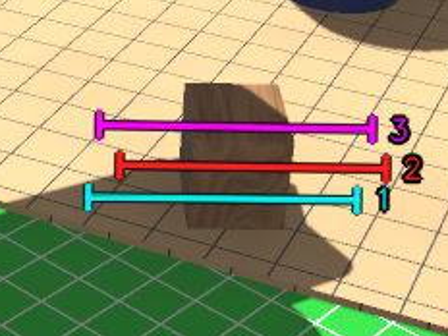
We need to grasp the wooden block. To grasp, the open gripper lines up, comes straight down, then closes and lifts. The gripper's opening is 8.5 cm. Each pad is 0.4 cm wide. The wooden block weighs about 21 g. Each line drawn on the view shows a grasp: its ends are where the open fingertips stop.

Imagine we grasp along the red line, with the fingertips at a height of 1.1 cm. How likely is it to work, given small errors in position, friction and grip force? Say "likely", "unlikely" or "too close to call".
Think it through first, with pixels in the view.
Open fingertips: (119, 165) and (386, 168)
Way in: clear.
The fingers overlap it by 2.0 cm from their tips.
Width at the pads: 2.9 cm
Once gripped, the pads press on it head-on.
Weight: about 21 g
Center of mass: (233, 155), 0.1 cm horizontally from the middle of where it's gripped
The pads can hold that.
Answer: likely
